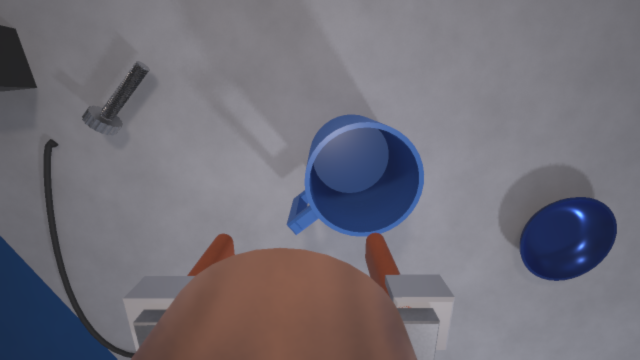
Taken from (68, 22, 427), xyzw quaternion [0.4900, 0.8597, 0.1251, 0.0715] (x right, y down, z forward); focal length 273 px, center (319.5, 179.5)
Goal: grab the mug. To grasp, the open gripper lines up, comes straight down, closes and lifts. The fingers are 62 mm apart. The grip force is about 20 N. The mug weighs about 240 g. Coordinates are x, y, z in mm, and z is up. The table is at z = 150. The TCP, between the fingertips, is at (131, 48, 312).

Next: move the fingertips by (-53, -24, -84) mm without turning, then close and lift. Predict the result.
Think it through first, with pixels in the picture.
Open fingertips: (271, 115) and (359, 114)
Their height above the table: 78 mm
Way in: a finger hits the mug at (366, 127).
Answer: A finger hits the mug on the way in.
